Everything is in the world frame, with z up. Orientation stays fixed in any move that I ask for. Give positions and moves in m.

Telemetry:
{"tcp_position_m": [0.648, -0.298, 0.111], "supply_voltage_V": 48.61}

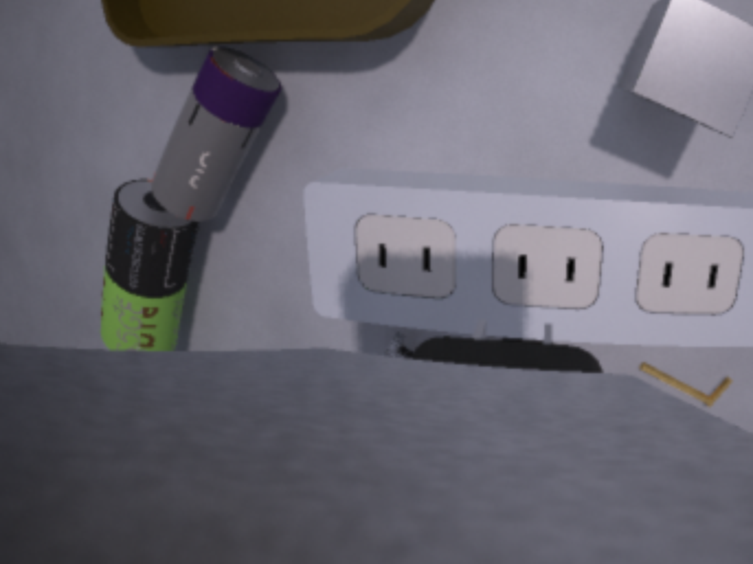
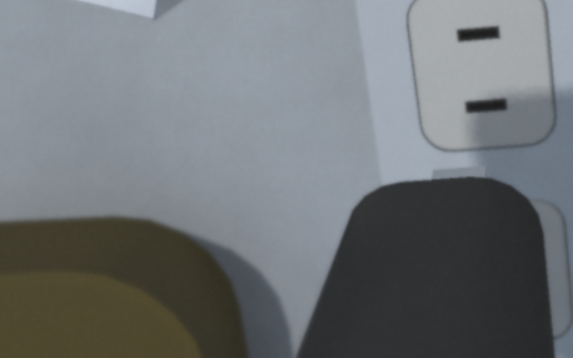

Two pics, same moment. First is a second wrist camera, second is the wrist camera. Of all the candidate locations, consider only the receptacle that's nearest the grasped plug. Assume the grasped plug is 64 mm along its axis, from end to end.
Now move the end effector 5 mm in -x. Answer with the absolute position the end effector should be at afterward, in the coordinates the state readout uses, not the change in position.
[0.643, -0.298, 0.111]
